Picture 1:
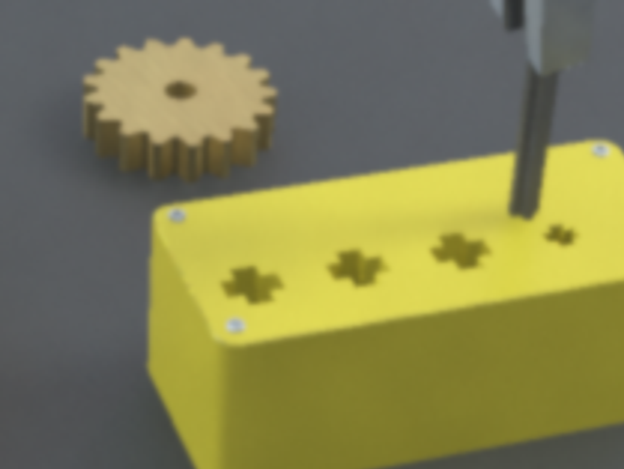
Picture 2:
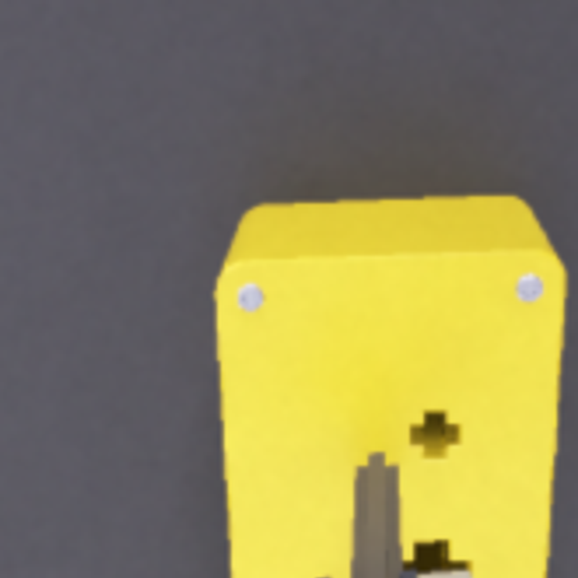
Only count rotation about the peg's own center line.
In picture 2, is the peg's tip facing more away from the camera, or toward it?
away
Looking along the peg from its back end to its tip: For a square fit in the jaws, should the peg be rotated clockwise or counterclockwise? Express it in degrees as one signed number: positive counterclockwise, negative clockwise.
0
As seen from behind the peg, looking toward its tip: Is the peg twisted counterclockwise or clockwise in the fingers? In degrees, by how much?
0°
